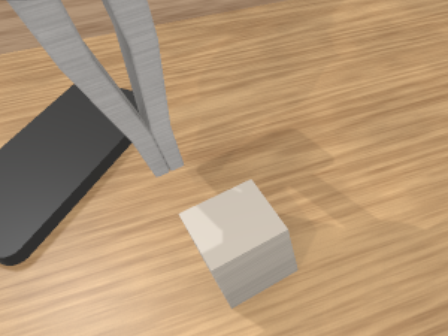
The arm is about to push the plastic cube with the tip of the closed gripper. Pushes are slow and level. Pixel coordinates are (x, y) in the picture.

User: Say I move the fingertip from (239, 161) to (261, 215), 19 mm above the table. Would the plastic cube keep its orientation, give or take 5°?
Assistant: No
